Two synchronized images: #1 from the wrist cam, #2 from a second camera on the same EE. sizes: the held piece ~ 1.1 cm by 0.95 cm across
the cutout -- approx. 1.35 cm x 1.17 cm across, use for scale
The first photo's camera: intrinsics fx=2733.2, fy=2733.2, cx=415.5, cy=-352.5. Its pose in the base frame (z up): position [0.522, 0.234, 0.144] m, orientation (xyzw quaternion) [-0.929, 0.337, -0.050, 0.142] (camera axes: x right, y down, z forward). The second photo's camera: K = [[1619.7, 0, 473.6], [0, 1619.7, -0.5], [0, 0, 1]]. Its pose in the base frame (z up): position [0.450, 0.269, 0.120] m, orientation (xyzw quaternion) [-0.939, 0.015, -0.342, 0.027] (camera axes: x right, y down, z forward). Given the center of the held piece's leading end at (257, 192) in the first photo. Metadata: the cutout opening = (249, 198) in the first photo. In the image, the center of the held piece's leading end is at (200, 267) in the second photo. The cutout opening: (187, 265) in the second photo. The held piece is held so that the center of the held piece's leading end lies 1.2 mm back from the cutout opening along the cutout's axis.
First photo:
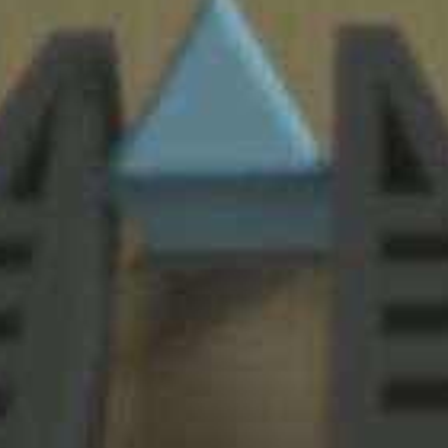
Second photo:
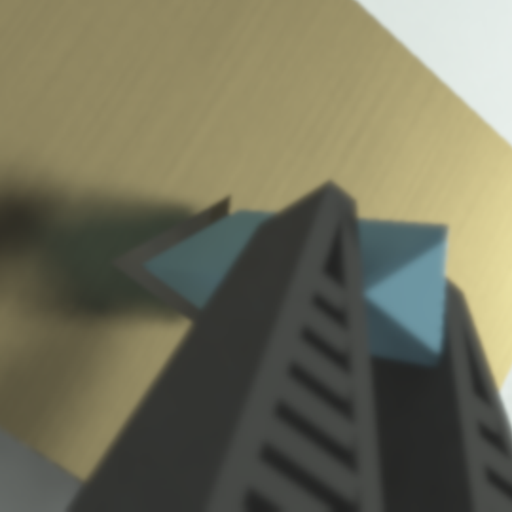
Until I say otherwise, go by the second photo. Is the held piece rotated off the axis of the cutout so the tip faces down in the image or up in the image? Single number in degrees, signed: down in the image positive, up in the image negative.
0.0
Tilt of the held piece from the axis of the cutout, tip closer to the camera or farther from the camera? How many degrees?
0.0 deg
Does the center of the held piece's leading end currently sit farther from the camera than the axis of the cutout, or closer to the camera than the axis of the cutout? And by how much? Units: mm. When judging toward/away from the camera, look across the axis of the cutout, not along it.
Farther, 0.6 mm
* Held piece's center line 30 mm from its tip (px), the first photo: (218, 120)
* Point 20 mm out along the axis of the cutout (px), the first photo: (224, 155)
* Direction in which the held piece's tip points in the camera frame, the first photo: [0.00, 0.30, 0.95]
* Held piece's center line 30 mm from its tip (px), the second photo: (400, 293)
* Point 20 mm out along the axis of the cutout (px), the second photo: (311, 281)
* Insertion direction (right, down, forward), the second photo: [-0.64, 0.06, 0.77]
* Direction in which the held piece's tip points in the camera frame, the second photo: [-0.64, 0.06, 0.77]
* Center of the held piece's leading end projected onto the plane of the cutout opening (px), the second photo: (193, 266)
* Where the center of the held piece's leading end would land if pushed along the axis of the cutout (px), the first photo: (258, 194)
